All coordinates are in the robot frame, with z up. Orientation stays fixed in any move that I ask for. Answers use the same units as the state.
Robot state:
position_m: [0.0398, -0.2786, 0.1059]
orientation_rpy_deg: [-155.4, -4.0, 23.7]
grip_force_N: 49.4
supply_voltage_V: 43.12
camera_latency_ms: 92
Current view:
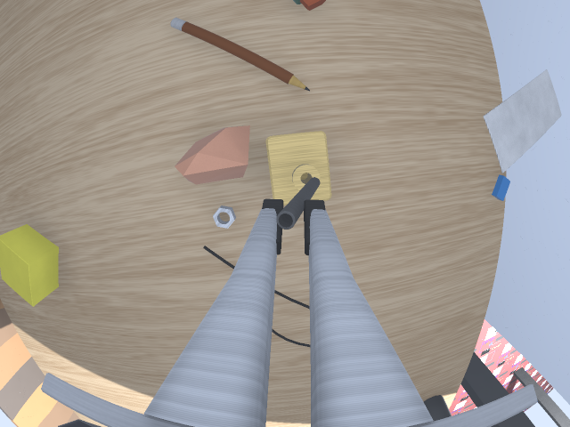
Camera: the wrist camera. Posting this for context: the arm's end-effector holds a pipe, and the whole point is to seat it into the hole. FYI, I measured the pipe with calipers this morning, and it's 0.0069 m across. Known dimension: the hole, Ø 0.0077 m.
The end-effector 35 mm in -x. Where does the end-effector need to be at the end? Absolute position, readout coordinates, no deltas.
[0.0048, -0.2786, 0.1059]
